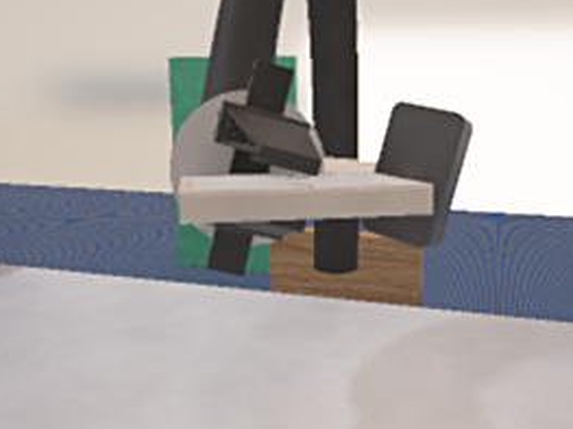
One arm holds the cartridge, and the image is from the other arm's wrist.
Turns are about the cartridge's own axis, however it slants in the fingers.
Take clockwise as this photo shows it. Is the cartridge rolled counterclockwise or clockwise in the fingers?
Counterclockwise

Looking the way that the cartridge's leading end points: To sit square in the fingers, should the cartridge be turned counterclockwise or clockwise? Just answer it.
Counterclockwise
